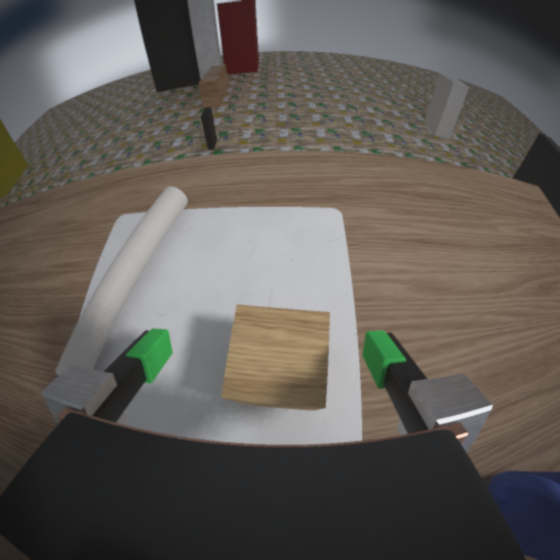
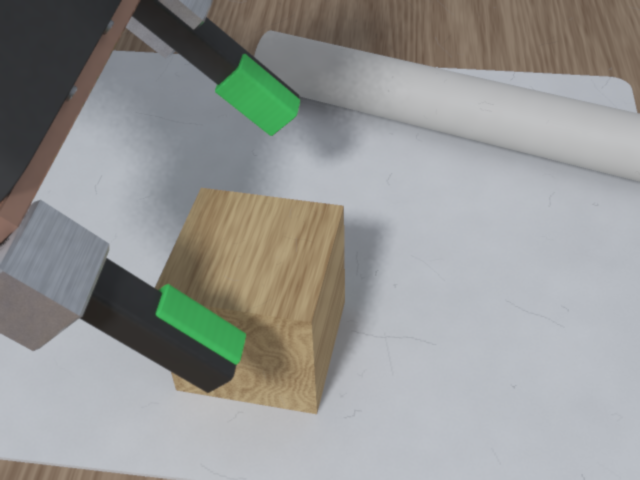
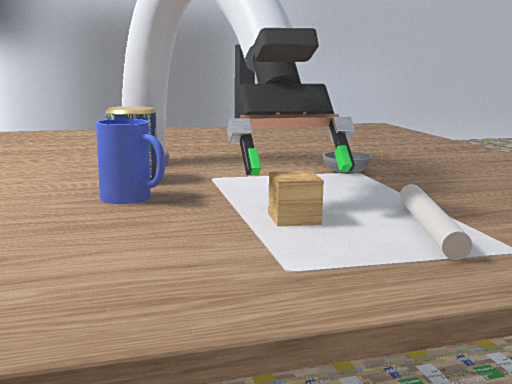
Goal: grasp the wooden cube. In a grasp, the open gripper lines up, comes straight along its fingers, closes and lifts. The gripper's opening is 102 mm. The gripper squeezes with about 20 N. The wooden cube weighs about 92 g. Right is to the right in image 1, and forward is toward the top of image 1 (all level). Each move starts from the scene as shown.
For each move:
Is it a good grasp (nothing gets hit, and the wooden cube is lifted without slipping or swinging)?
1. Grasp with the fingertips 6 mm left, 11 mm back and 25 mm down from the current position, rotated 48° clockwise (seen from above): No.
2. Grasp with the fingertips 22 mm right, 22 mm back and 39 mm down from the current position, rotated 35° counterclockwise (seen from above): No.
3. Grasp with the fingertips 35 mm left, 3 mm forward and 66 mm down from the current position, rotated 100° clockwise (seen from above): No.
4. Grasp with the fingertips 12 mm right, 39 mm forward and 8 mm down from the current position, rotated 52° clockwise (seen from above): No.
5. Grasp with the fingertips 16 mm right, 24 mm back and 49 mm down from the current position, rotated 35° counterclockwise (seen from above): No.
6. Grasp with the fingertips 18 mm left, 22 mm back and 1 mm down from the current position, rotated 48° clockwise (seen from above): No.
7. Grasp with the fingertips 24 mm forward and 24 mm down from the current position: Yes.
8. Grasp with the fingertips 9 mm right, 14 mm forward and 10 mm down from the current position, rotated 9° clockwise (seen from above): Yes.
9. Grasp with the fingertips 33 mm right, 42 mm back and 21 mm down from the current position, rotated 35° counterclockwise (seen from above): No.
